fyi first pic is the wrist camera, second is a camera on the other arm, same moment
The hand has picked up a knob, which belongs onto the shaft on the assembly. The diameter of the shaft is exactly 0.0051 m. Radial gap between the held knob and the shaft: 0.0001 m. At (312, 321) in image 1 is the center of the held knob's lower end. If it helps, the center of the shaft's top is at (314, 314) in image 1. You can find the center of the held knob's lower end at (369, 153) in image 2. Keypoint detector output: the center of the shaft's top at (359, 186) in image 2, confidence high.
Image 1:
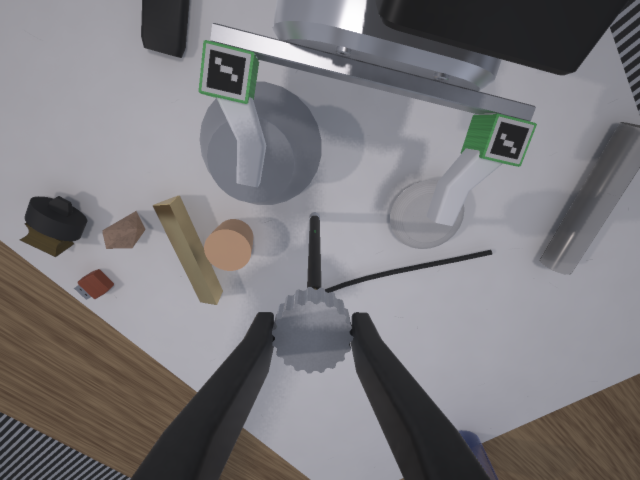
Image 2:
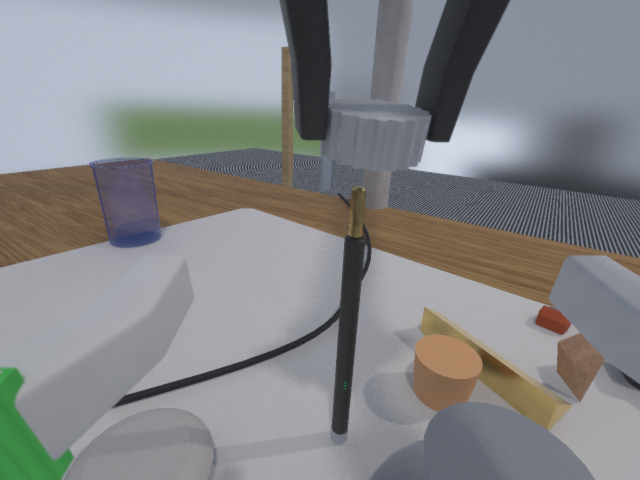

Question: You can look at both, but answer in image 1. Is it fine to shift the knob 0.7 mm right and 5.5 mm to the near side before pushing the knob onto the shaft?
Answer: No. That move goes the wrong way. Swing the knob's back end 10° to the far side, pivoting on its leading end. Shift the knob 0.7 mm right and 5.5 mm to the far side. Then push it straight on.
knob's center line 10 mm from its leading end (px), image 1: (312, 333)
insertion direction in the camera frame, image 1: [-0.01, -0.43, 0.90]
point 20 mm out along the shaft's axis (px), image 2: (364, 126)
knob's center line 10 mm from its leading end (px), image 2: (374, 121)
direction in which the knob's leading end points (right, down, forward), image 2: [-0.07, 0.84, 0.53]
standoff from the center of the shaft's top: 12.2 mm
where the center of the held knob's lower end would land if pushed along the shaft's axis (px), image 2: (366, 190)
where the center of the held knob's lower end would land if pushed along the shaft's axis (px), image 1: (312, 304)
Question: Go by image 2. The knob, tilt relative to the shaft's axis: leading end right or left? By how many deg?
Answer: 3° left
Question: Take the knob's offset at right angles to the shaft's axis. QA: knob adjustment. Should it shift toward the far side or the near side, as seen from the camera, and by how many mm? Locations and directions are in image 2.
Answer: Far side, 5.0 mm
